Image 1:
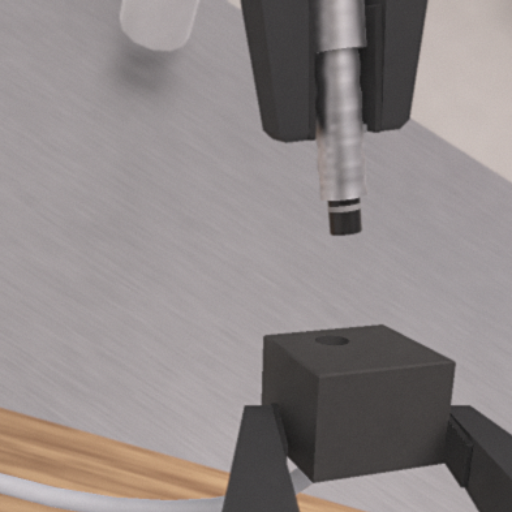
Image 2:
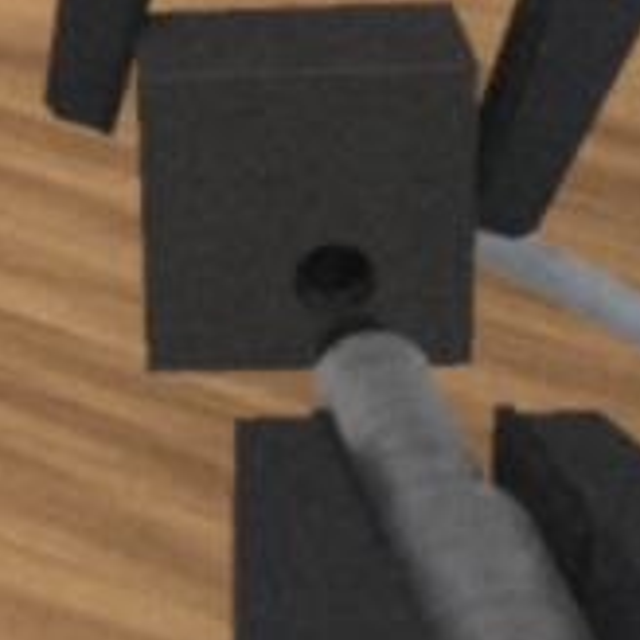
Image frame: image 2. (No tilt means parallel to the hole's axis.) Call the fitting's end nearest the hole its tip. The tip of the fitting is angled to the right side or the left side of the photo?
It is angled to the left side.
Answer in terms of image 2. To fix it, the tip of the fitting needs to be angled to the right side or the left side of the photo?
It needs to be angled to the right side.
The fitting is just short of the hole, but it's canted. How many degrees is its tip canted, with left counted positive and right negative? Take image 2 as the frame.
+6°
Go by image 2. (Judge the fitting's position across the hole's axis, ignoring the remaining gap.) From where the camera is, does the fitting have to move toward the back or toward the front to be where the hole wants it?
back
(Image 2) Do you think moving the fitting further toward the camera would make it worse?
Yes
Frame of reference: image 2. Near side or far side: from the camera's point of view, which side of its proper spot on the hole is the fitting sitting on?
Near side
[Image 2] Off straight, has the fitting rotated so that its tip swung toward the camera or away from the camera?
Toward the camera
